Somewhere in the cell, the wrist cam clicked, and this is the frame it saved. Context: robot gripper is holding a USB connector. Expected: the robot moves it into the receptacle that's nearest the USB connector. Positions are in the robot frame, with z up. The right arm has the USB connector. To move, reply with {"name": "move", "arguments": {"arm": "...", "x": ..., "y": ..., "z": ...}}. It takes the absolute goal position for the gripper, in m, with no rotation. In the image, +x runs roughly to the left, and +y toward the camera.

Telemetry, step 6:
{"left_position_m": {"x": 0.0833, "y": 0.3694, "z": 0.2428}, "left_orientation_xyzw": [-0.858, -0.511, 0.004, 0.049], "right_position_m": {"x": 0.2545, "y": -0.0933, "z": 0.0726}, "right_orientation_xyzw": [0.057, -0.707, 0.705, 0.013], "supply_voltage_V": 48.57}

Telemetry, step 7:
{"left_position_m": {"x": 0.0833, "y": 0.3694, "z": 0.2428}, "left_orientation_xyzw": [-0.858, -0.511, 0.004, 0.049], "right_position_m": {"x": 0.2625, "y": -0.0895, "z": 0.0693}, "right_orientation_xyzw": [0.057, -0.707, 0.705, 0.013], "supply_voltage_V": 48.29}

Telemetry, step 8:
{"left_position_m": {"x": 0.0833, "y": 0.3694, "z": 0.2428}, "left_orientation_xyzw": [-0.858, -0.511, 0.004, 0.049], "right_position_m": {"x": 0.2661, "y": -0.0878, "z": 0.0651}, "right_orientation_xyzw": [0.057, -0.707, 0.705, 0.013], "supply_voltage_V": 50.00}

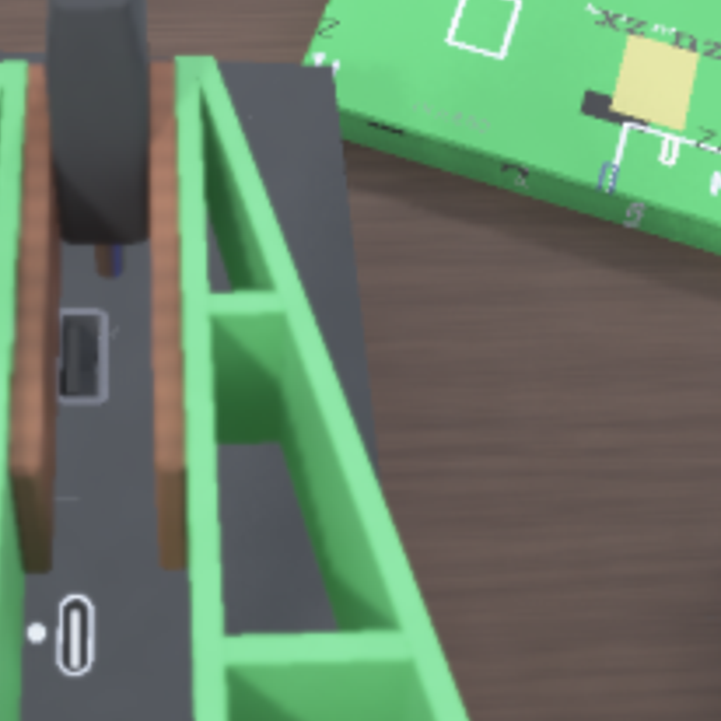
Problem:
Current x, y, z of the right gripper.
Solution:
{"x": 0.2661, "y": -0.0878, "z": 0.0651}
